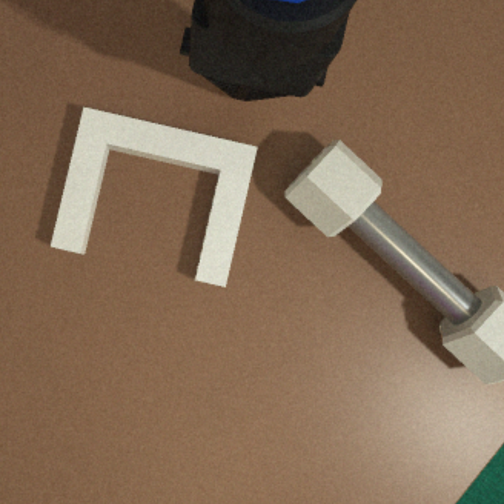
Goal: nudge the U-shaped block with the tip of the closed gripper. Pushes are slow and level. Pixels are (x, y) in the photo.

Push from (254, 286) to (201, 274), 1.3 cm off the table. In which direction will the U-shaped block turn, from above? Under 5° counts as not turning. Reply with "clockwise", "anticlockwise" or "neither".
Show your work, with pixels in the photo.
In the photo, it goes mostly left.
The center of mass is at (158, 182).
The push's line passes below the center of mass.
Pushing left, below the center of mass, turns it clockwise.
Answer: clockwise
